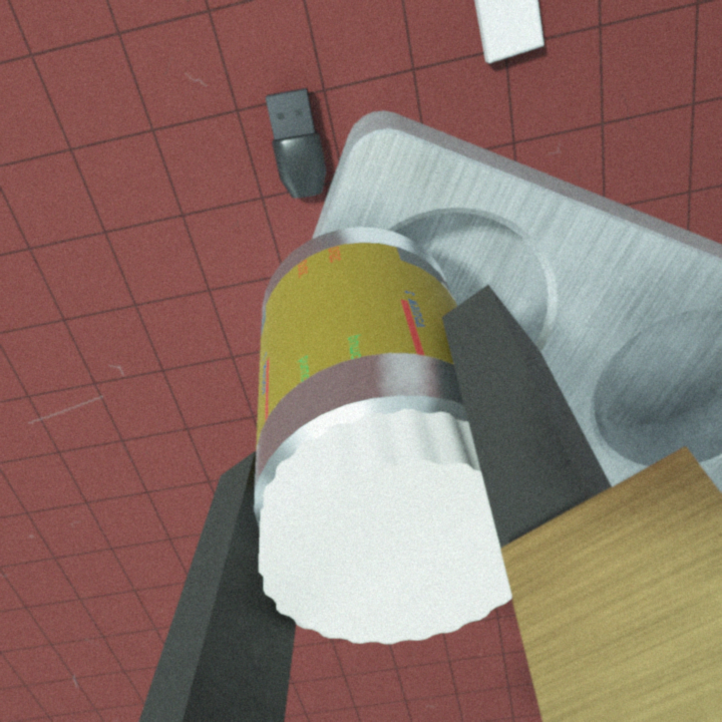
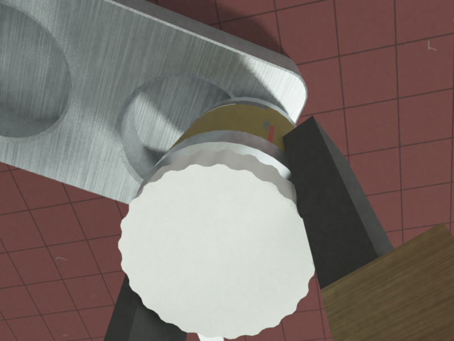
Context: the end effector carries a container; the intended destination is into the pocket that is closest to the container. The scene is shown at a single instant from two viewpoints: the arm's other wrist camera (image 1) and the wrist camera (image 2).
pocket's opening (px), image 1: [449, 313]
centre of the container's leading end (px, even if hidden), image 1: [356, 311]
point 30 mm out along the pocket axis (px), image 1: [464, 364]
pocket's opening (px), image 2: [184, 142]
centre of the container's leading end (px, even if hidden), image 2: [244, 155]
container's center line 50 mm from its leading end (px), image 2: [230, 202]
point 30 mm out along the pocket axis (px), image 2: [174, 172]
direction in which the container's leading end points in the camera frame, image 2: [0.13, -0.33, 0.93]
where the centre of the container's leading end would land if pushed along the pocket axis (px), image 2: [244, 150]
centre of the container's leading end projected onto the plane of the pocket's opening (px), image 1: [356, 302]
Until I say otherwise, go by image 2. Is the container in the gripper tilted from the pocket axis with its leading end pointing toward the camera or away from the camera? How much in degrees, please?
away, 6°
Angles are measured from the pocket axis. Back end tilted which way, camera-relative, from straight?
Toward the camera.
